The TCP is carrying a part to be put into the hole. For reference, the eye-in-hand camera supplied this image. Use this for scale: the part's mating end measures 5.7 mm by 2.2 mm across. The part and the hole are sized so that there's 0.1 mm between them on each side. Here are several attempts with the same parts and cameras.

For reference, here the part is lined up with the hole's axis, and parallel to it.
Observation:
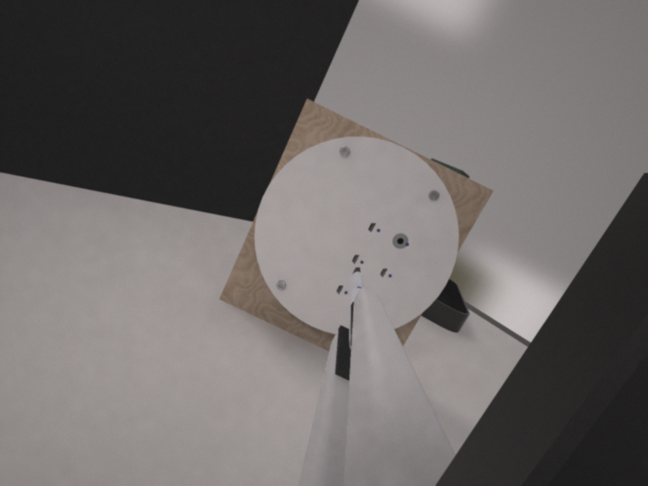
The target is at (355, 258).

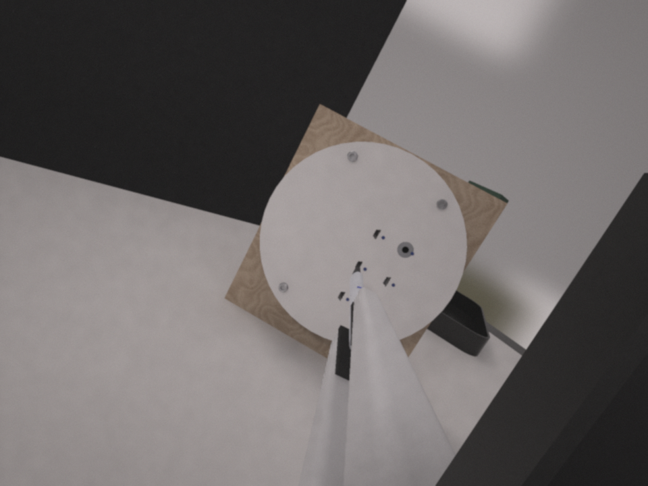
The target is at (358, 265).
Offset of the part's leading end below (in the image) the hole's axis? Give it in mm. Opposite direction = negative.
-1.6
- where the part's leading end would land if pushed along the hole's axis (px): (359, 262)
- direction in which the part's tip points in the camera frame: [0.07, -0.20, 0.98]

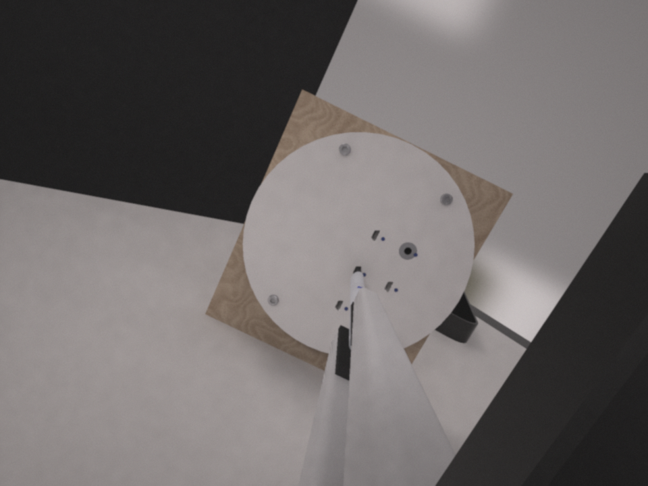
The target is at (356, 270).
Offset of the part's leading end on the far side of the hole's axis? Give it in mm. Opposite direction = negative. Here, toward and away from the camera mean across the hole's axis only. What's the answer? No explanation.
0.0
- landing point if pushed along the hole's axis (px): (356, 270)
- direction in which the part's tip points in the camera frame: [0.08, -0.20, 0.98]

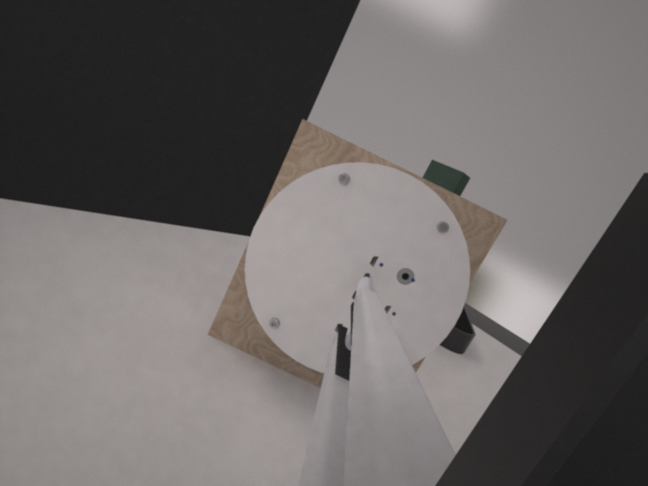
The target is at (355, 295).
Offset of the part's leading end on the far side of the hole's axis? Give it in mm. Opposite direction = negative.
-10.3
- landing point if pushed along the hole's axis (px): (365, 275)
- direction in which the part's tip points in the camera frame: [0.15, -0.16, 0.98]

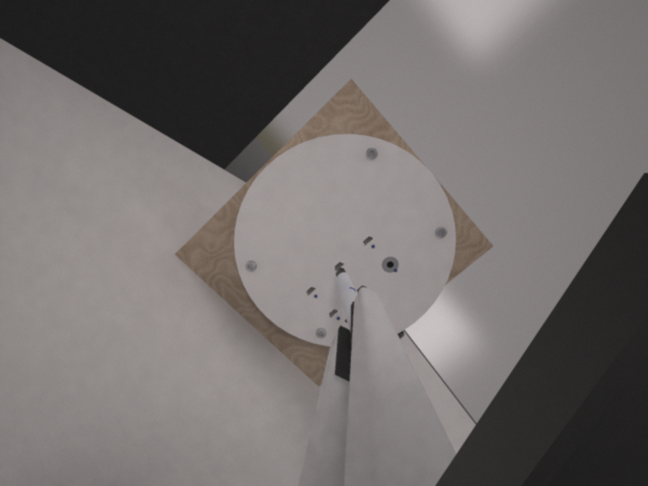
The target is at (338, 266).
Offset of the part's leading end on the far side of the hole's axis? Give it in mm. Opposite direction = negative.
-0.1
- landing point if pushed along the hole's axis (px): (338, 266)
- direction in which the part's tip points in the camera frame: [-0.06, -0.20, 0.98]

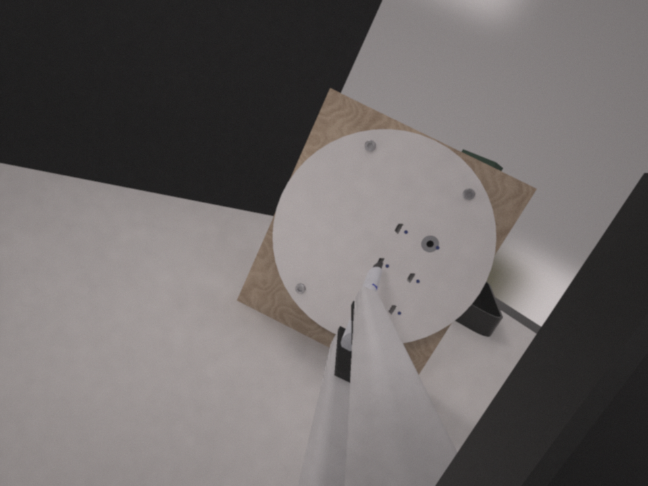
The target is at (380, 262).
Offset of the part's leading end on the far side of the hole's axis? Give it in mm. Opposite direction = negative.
-2.0
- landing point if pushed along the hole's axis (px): (377, 258)
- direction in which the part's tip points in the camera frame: [0.24, -0.25, 0.94]

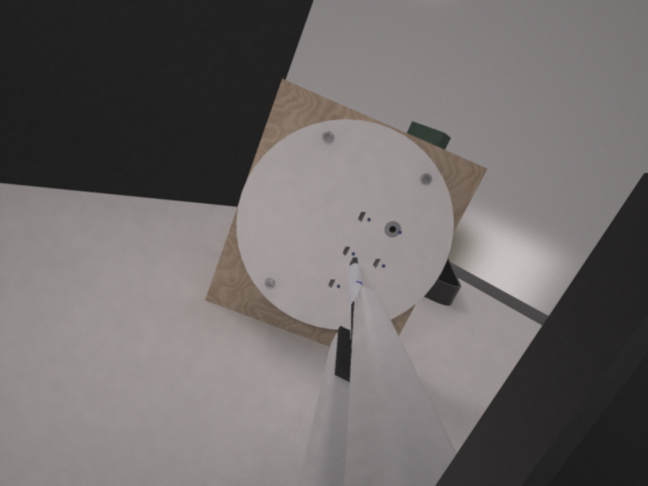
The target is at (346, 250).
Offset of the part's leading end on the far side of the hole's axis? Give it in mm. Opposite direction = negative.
1.2
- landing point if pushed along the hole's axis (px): (351, 252)
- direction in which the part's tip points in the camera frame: [0.04, -0.28, 0.96]

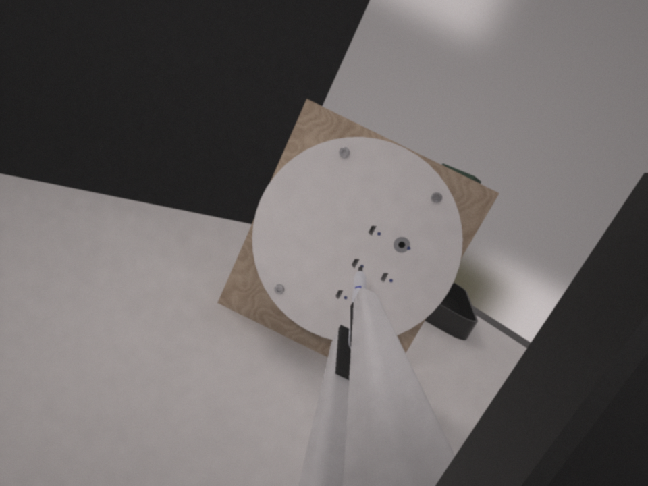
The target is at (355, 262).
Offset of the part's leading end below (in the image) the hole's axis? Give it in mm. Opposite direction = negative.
-0.7
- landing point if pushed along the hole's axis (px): (360, 261)
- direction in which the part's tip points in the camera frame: [0.11, -0.21, 0.97]
